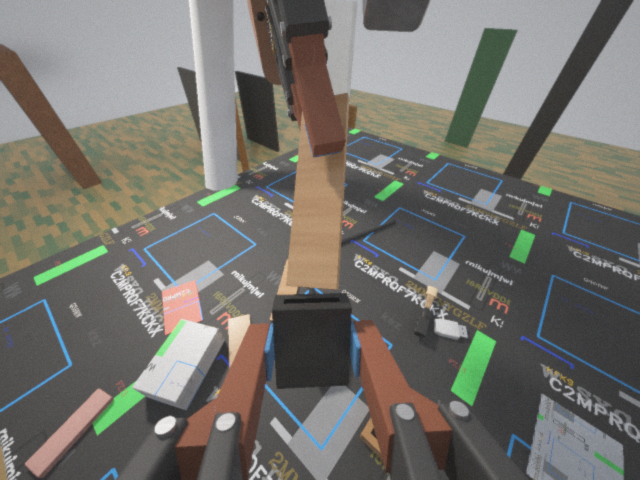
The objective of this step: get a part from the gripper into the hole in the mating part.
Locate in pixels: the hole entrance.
[311, 300]

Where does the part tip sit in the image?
[311, 287]

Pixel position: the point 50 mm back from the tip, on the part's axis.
[319, 184]

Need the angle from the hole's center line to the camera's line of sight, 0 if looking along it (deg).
60.0 degrees

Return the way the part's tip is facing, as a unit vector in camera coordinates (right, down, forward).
[-0.07, 0.98, -0.17]

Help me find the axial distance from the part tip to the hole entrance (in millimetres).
3.8 mm

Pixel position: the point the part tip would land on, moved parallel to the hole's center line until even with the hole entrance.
[311, 295]

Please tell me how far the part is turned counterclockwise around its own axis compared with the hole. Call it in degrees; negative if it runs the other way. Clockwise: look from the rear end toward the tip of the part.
-23.0

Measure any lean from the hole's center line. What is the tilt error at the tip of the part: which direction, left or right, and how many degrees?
Left, 4.9°

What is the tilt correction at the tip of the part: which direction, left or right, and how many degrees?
Right, 4.9°

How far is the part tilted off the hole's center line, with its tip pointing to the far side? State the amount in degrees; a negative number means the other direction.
-26.3

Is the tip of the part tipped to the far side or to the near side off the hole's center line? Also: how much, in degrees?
near side, 26.3 degrees

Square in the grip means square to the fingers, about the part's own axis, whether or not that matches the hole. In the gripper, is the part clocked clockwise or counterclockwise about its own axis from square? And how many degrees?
clockwise, 23.0 degrees

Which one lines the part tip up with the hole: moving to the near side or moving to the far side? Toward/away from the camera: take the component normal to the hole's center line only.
near side

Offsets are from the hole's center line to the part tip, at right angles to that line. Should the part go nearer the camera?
Yes

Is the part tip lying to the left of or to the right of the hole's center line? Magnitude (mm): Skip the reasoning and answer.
0.0 mm
